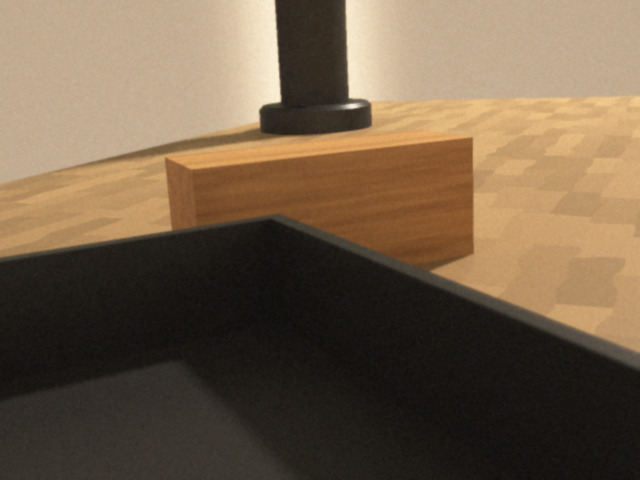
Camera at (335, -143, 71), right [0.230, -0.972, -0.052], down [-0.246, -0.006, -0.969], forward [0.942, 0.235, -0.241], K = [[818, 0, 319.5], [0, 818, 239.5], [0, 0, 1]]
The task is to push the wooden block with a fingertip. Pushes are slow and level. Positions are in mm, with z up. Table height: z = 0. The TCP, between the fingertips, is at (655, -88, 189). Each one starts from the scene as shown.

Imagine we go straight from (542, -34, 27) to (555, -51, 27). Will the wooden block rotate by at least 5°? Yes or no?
No

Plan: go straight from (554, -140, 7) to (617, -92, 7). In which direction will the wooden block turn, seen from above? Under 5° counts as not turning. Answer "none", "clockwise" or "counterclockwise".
counterclockwise

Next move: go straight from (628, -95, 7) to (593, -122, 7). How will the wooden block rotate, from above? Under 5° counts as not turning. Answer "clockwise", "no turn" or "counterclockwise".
clockwise

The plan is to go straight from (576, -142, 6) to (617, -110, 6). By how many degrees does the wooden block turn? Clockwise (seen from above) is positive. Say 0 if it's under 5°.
-34

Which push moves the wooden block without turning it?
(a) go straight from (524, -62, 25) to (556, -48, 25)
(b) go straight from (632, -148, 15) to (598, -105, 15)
(b)

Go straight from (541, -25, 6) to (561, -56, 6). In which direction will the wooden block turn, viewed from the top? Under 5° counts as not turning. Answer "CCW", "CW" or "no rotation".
no rotation

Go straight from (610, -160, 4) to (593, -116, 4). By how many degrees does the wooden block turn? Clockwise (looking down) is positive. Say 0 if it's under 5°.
0

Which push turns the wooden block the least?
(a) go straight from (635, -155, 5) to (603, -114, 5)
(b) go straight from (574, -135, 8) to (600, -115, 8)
(a)
